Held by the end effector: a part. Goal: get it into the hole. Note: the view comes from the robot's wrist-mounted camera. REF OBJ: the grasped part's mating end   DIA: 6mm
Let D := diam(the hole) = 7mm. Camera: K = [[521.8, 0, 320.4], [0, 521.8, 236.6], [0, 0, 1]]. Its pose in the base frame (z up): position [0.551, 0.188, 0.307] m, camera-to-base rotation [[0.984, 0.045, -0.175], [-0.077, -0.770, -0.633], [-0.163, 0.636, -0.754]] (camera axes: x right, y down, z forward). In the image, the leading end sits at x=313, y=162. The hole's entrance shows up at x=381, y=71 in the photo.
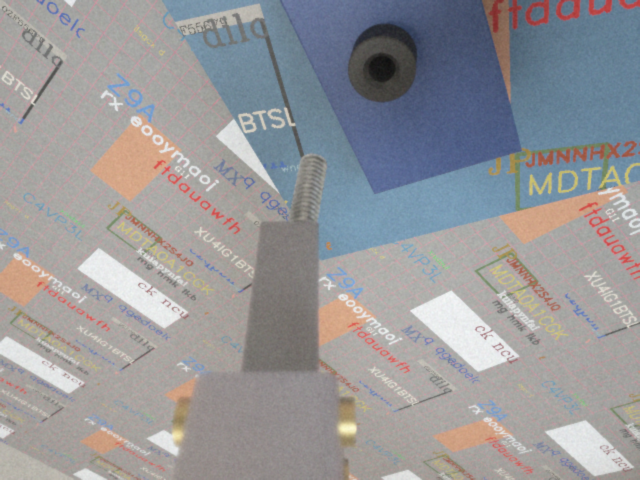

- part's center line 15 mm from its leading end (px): x=303, y=217
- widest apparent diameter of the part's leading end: 27 px
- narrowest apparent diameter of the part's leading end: 18 px
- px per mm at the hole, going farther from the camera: 3.8
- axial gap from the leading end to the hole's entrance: 3.5 cm
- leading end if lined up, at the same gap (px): x=368, y=139
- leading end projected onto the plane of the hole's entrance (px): x=336, y=92
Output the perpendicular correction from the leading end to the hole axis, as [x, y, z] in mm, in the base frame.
[11.8, 5.7, 0.0]
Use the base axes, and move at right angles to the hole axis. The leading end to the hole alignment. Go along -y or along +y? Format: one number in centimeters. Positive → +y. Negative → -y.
0.6
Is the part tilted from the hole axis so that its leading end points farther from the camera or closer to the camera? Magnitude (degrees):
closer, 14°
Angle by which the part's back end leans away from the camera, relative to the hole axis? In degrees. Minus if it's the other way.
14
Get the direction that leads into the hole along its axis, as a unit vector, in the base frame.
[0.00, 0.00, -1.00]
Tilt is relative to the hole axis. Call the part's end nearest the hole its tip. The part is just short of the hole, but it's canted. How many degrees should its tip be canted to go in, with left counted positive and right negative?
-4°
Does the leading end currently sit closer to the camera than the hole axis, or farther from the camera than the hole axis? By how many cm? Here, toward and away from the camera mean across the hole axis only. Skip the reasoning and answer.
farther, 0.9 cm
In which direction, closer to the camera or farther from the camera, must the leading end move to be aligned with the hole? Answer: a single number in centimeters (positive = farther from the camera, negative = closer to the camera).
-0.9
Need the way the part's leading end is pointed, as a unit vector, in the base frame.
[-0.01, 0.25, -0.97]
